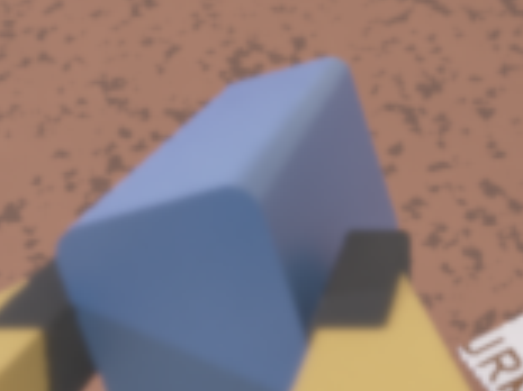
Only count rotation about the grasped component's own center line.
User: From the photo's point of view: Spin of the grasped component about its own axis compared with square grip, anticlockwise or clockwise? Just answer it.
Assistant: anticlockwise
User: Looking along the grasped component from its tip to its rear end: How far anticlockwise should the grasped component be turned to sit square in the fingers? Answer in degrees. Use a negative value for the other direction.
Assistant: 16
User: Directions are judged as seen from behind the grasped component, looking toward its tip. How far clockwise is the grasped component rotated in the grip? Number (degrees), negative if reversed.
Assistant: -16
